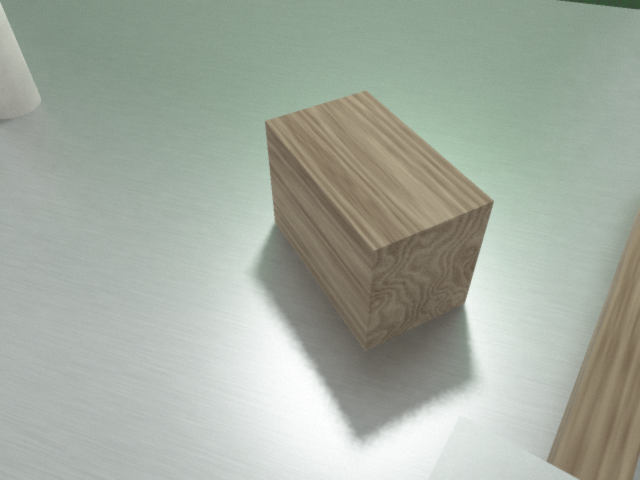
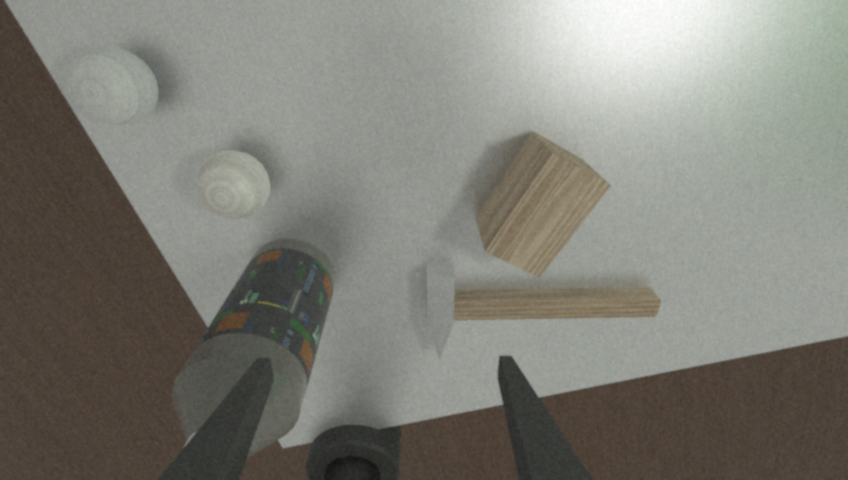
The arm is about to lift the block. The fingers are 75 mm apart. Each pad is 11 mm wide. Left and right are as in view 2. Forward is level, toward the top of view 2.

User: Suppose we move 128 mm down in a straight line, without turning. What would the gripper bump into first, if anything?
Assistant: Nothing
